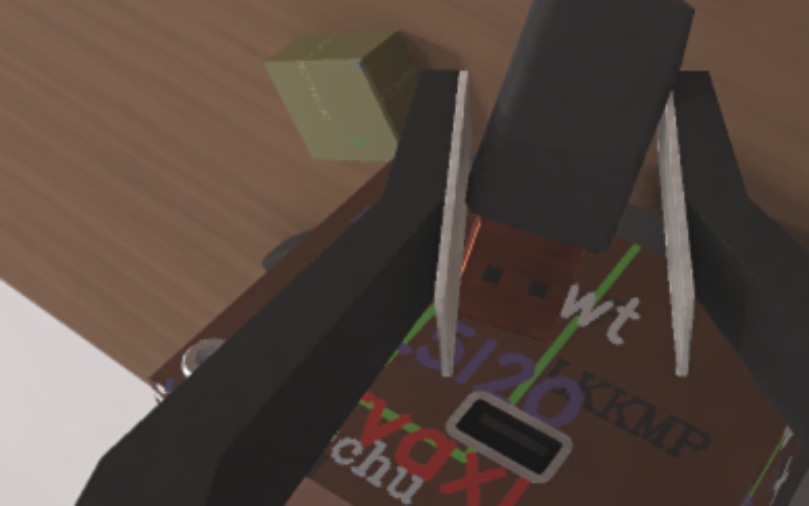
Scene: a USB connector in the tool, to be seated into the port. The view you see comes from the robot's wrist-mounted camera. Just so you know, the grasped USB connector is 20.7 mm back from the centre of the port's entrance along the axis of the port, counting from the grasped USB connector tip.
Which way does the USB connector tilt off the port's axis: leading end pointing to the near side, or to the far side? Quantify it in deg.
26° to the near side
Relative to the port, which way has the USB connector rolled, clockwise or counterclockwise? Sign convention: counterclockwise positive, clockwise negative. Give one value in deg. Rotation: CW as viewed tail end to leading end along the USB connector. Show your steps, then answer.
Across its leading end, its midline runs from (446, 304) to (548, 335)
Matched to the port, that would run from (454, 295) to (542, 345)
So it's rolled about 33° counterclockwise
Answer: 33
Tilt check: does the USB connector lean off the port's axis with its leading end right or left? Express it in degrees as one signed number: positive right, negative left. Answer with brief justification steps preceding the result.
Leading end at (497, 319)
30 mm back along its center line: (592, 70)
If it were straight, that would be at (486, 113)
The difference has a component of 112.5 px right
At about 9.87 px/mm, that's 112.5 / 9.87 = 11.4 mm
Its tail end leans asin(11.4 / 30) = 22° that way, so its leading end points left
Answer: -22
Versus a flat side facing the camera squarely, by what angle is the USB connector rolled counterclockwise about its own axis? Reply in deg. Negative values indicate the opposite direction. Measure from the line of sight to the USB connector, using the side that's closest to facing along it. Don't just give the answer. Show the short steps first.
Across its leading end, its midline runs from (446, 304) to (548, 335)
Square to the camera, that would run from (447, 300) to (548, 339)
So it's rolled about 10° counterclockwise
Answer: 10
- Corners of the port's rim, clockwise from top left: (478, 397), (564, 444), (540, 476), (453, 427)
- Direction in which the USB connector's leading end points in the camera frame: [-0.35, 0.92, 0.17]
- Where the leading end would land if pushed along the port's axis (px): (503, 432)
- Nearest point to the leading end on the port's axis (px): (503, 323)
